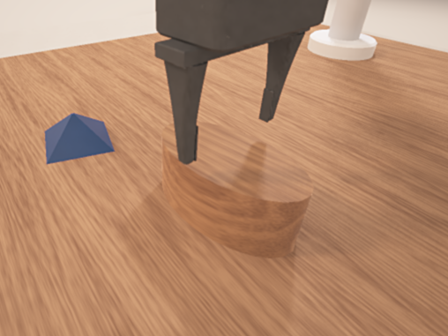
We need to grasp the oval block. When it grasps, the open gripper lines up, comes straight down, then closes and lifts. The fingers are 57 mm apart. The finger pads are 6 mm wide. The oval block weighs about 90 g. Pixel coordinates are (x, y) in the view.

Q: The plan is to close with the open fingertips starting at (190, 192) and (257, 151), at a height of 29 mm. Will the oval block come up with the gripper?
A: Yes.
